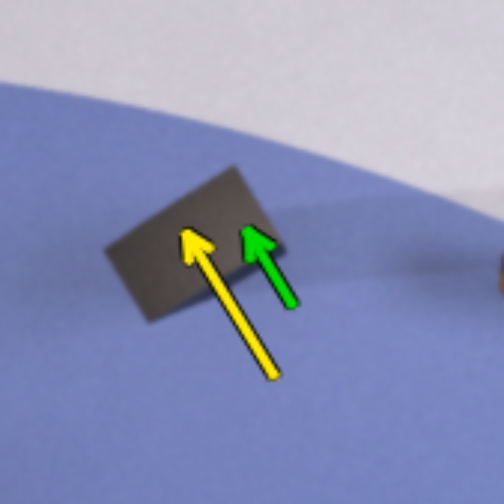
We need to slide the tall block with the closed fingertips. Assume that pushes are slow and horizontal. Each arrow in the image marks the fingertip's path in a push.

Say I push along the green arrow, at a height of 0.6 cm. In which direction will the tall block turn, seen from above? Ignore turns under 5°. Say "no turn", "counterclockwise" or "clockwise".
counterclockwise
